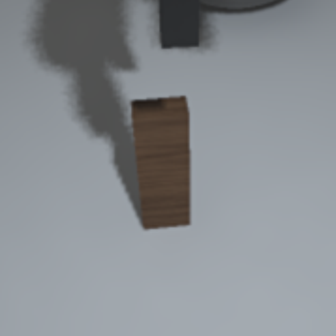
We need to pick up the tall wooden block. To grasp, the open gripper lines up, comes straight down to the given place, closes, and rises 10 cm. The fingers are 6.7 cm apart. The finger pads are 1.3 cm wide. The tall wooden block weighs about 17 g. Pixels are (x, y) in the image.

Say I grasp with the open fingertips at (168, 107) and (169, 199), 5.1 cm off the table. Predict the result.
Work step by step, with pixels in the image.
Way in: clear.
The fingers overlap it by 2.6 cm from their tips.
Width at the pads: 1.5 cm
Once gripped, the pads press on it head-on.
Weight: about 17 g
Center of mass: (163, 167), 0.3 cm horizontally from the middle of where it's gripped
The pads can hold that.
Answer: It's held firmly, and lifts cleanly.
